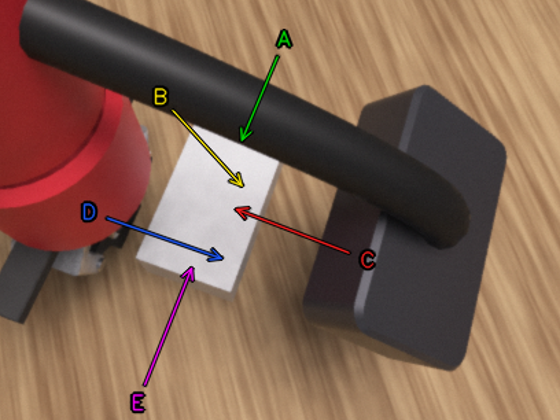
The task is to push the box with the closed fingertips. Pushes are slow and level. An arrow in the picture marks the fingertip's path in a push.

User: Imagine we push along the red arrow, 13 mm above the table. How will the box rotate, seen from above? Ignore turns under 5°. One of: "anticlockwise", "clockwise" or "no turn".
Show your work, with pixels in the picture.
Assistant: The push goes from (349, 252) to (236, 209).
In the picture, it goes mostly left.
The center of mass is at (217, 203).
The push's line passes through the center of mass.
Pushing left, through the center of mass, slides it with almost no turn.
Answer: no turn
